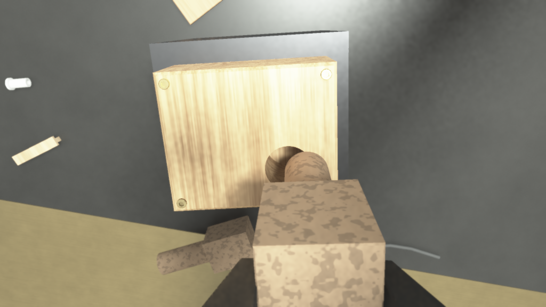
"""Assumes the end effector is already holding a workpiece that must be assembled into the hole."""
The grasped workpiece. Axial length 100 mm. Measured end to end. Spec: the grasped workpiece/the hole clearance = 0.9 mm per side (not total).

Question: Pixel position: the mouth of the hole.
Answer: [288, 168]
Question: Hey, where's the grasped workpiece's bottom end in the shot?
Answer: [306, 172]
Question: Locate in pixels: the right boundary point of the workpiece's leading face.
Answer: [328, 169]
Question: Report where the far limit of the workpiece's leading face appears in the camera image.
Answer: [309, 192]
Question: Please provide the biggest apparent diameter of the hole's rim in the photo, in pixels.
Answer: 47
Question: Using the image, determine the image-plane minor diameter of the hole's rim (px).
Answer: 43
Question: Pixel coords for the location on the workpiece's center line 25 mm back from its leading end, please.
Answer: [308, 191]
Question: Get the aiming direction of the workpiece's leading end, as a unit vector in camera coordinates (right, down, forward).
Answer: [0.05, -0.31, 0.95]
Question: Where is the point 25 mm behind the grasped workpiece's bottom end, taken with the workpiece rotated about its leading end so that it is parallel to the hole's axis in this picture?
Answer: [310, 191]
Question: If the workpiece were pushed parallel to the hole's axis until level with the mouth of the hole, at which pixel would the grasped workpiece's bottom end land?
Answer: [306, 170]
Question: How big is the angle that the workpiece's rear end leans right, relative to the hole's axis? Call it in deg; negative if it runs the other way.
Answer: -2
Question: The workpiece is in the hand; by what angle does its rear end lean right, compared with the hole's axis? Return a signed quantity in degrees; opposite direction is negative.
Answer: -2
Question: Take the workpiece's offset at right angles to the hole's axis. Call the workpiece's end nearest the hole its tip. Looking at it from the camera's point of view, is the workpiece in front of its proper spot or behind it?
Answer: behind
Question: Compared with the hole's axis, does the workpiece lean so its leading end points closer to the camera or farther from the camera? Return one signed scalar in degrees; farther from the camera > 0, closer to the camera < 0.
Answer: 0
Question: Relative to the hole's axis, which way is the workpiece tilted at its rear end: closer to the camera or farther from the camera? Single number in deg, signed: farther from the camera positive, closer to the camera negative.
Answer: 0
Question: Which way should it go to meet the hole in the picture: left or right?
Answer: Left
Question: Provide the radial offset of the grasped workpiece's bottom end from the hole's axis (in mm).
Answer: 9.6
